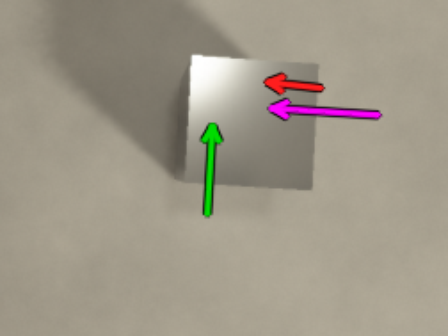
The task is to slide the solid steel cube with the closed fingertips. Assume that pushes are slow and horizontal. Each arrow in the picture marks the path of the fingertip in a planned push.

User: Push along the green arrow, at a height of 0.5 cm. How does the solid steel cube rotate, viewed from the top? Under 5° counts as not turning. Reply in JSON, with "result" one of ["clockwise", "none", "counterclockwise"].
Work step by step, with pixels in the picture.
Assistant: The push goes from (207, 213) to (212, 126).
In the picture, it goes mostly up.
The center of mass is at (237, 128). Projected to the push's height, it's at (228, 132).
The push's line passes left of the center of mass.
Pushing up, left of the center of mass, turns it clockwise.
Answer: {"result": "clockwise"}
